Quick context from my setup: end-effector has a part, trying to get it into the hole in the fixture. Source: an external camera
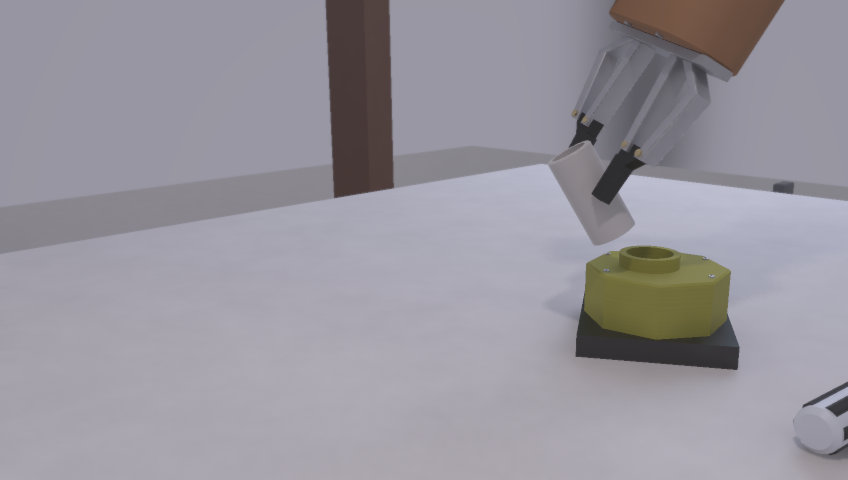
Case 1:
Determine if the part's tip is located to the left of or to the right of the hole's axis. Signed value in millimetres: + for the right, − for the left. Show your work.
Tip at (613, 233), hole at (649, 252)
Gap along the axis ≈ 18.6 mm
Pushed straight in, it lands at (612, 260)
Its miss has a component of 37.0 px to the left
Scale that way ≈ 1.54 px/mm
Offset = 37.0 / 1.54 = 24.0 mm
=> -24.0
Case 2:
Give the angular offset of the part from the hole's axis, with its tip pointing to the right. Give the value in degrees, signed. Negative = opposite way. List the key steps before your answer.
Tip at (613, 233)
50 mm back along its center line: (577, 167)
If it were straight, that would be at (617, 157)
The difference has a component of 39.7 px to the left
At about 1.59 px/mm, that's 39.7 / 1.59 = 25.0 mm
Its top leans asin(25.0 / 50) = 30° that way, so its tip points to the right
=> 30
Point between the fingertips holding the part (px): (582, 185)
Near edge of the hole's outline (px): (650, 258)
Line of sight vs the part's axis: 75°
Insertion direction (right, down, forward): [0.01, 0.97, 0.25]
